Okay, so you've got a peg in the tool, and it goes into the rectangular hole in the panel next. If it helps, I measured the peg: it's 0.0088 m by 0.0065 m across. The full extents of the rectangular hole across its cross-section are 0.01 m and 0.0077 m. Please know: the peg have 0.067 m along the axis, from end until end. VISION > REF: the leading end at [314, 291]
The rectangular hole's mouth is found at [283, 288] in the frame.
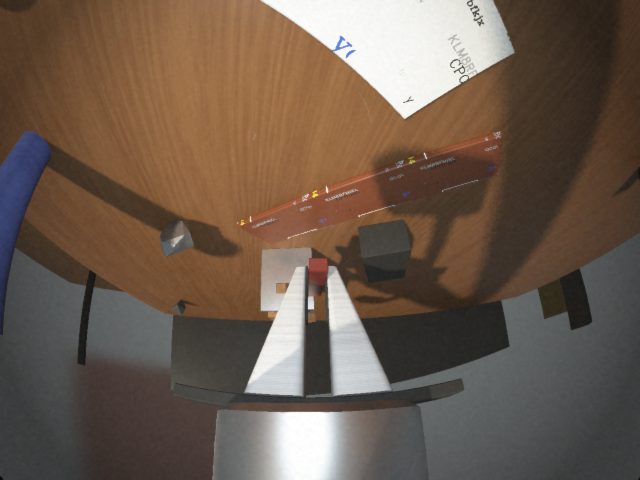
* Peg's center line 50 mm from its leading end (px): [317, 274]
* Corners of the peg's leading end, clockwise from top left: [308, 288], [319, 288], [319, 295], [308, 295]
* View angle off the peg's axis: 11 degrees
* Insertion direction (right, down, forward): [-0.01, 0.45, 0.89]
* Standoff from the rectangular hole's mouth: 0.5 mm
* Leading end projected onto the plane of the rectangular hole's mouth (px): [314, 292]
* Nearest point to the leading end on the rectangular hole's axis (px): [283, 287]

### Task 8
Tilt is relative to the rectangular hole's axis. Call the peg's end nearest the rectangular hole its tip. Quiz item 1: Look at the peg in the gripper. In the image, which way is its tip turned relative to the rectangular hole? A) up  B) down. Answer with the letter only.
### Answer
A

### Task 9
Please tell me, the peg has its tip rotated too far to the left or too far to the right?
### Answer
Too far to the left.

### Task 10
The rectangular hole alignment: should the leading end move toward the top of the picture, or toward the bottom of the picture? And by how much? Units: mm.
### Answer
Up, 2.6 mm
